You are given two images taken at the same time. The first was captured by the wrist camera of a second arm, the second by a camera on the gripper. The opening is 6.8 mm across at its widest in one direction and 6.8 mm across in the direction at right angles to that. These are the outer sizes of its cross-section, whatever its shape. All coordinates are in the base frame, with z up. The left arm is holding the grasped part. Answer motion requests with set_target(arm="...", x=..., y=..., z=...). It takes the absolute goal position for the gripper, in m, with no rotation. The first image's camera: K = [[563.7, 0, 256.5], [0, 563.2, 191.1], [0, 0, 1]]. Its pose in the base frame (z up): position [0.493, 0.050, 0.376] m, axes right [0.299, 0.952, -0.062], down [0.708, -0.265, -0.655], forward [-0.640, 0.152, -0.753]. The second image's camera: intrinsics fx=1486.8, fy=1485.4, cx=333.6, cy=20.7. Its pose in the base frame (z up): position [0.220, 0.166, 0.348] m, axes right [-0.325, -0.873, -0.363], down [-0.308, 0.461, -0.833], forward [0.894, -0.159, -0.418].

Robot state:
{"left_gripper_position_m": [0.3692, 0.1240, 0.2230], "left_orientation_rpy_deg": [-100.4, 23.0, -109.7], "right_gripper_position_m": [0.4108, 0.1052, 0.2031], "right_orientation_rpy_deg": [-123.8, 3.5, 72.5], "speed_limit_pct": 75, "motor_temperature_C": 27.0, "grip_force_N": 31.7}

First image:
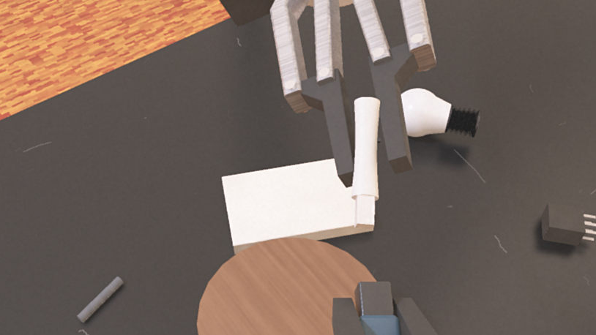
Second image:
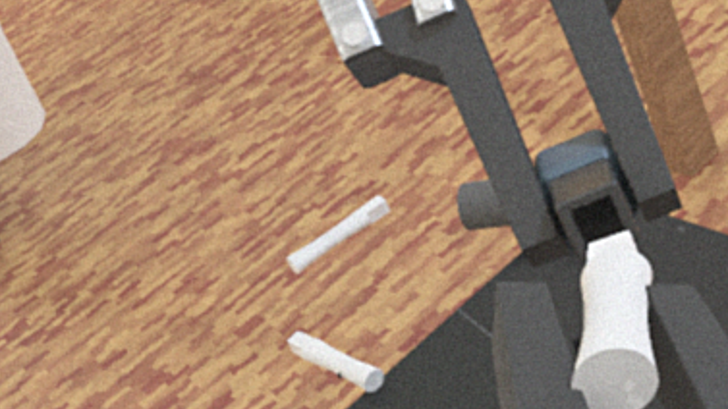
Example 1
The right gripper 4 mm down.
set_target(arm="right", x=0.4108, y=0.1052, z=0.1991)
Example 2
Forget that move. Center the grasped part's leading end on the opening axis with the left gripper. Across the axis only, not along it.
set_target(arm="left", x=0.3689, y=0.1252, z=0.2203)
